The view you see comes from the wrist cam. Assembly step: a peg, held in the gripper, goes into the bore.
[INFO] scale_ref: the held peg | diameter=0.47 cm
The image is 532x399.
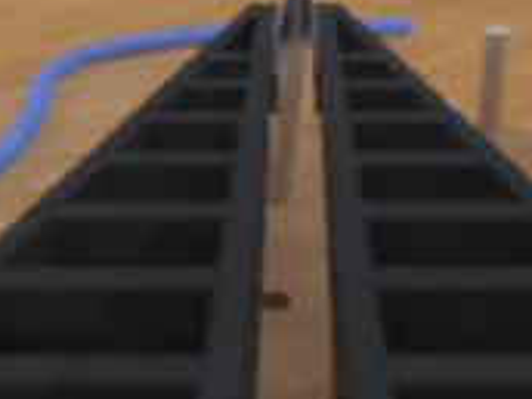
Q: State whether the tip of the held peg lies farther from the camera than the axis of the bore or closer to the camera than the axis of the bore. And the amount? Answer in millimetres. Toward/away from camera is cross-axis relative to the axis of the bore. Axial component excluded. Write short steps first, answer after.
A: Tip at [276, 205], bore at [275, 300]
Gap along the axis ≈ 5.2 mm
Pushed straight in, it lands at [275, 231]
Its miss has a component of 68.7 px farther from the camera
Scale that way ≈ 3.67 px/mm
Offset = 68.7 / 3.67 = 18.7 mm
Answer: Farther, 18.7 mm

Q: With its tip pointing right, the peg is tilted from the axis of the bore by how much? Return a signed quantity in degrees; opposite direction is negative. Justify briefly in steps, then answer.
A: Tip at [276, 205]
30 mm back along its center line: [293, 43]
If it were straight, that would be at [279, 42]
The difference has a component of 13.7 px right
At about 6.27 px/mm, that's 13.7 / 6.27 = 2.2 mm
Its top leans asin(2.2 / 30) = 4° that way, so its tip points left
Answer: -4

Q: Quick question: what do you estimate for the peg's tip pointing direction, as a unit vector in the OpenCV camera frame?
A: [-0.10, 0.93, 0.35]

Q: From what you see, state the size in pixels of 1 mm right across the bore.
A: 6.5

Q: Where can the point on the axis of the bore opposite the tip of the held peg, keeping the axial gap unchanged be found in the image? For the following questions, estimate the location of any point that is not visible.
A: [276, 271]
